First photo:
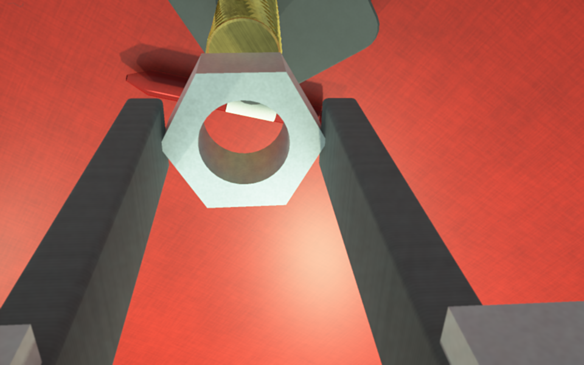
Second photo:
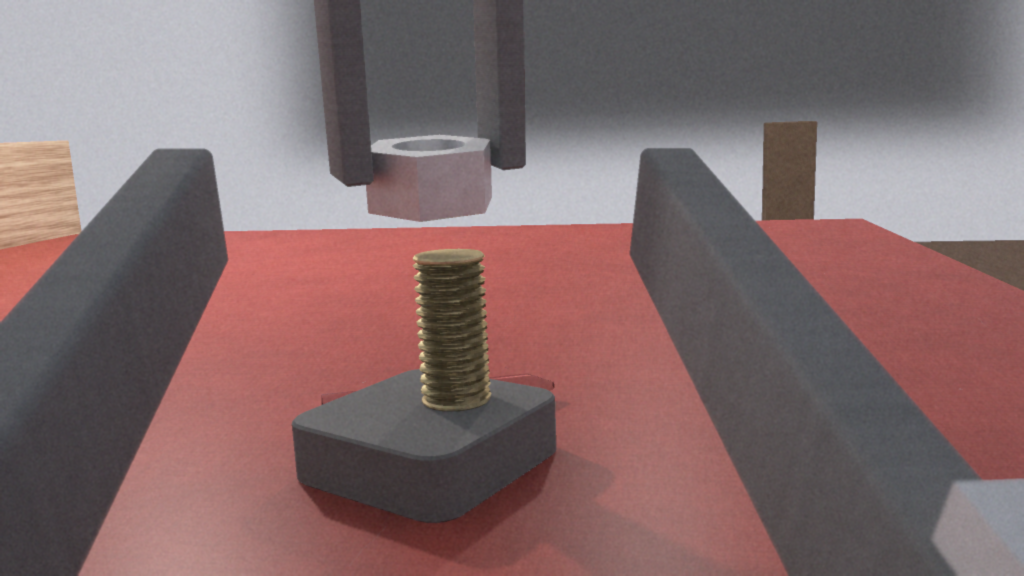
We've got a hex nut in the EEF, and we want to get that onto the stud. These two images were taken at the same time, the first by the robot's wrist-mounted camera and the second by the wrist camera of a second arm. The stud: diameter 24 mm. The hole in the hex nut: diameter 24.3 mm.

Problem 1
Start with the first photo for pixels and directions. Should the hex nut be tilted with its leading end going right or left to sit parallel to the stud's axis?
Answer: Right
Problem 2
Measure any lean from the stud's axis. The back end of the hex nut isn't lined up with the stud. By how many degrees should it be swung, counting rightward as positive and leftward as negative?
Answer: -1.6°
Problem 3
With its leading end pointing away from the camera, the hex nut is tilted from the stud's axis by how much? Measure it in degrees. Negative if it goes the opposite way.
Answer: 7.7
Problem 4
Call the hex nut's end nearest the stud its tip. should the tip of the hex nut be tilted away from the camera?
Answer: no
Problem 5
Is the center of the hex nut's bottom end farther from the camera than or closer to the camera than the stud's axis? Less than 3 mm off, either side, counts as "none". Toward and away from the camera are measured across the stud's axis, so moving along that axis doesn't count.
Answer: Farther
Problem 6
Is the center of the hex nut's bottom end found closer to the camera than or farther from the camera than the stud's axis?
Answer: Farther
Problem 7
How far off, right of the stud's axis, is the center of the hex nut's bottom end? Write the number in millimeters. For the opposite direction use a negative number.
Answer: 1.3
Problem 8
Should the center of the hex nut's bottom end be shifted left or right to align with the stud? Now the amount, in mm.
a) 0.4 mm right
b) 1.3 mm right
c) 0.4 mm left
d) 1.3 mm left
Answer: d
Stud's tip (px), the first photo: [243, 56]
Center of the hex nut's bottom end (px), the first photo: [243, 116]
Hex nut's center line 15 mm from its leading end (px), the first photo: [244, 136]
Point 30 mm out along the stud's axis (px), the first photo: [240, 99]
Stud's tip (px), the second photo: [448, 253]
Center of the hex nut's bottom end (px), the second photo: [432, 205]
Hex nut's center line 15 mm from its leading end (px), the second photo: [429, 161]
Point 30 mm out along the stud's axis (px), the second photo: [443, 160]
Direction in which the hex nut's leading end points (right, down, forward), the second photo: [0.02, 0.94, 0.33]
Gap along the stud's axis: 14.8 mm
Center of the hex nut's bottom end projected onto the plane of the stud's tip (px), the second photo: [434, 249]
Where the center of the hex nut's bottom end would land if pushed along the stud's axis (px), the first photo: [245, 94]
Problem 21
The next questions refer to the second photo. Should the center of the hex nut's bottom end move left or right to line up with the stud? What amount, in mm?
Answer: 4.5 mm right
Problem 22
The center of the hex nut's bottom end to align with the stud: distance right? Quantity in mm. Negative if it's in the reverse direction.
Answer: 4.5
